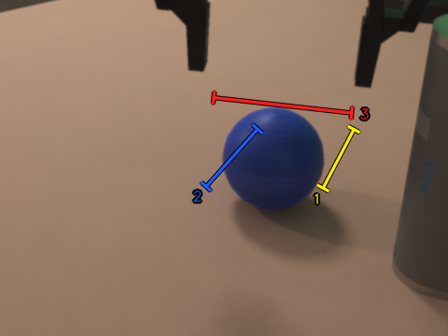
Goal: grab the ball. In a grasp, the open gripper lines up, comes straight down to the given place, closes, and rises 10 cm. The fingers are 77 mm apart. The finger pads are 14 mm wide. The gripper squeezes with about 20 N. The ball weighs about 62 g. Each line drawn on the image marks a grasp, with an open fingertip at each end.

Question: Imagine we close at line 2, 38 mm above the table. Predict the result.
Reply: A finger hits the ball on the way in.
